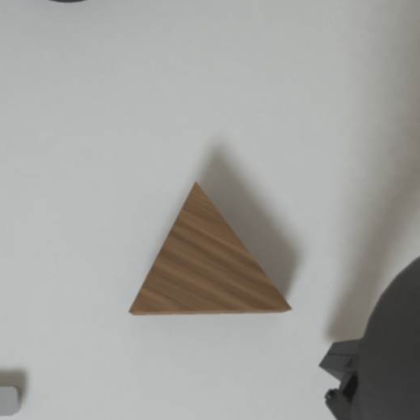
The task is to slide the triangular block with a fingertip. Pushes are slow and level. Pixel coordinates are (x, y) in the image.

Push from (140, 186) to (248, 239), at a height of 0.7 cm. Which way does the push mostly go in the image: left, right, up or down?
right

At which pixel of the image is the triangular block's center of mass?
(204, 270)

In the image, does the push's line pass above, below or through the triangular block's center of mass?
Above it

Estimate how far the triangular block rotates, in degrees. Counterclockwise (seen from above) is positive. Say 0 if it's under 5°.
-55
